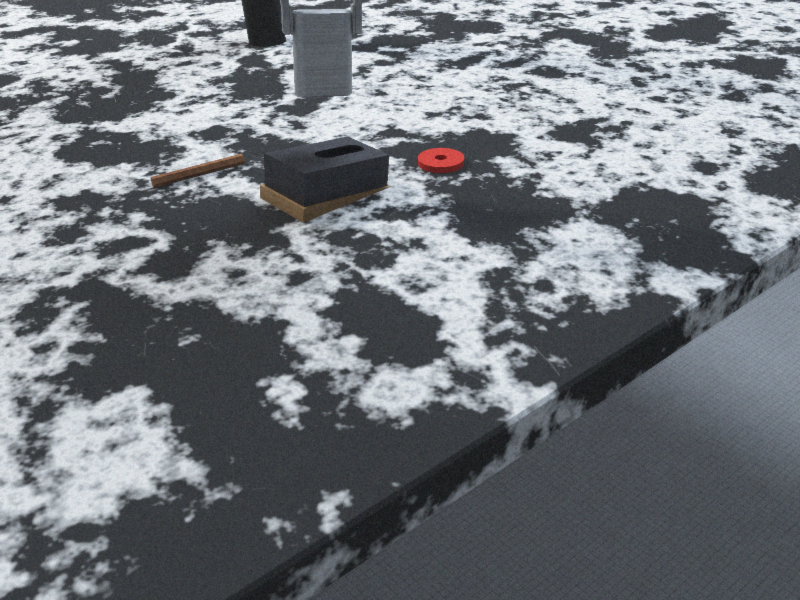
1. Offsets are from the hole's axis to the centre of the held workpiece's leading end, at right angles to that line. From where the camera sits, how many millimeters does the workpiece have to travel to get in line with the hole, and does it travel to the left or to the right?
12.6 mm, to the right
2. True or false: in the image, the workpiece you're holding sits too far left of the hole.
True
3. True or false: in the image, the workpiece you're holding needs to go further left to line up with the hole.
False
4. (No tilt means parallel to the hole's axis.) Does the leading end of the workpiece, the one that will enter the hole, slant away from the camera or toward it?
toward
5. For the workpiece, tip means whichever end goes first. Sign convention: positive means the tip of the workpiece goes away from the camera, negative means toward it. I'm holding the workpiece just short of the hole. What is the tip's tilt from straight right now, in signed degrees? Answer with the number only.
-4
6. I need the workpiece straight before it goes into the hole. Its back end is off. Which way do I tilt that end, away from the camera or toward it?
Toward the camera.
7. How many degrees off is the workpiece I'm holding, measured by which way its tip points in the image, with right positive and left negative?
3°
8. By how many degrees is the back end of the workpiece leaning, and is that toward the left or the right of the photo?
3°, toward the left.
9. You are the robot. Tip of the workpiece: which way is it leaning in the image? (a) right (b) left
a
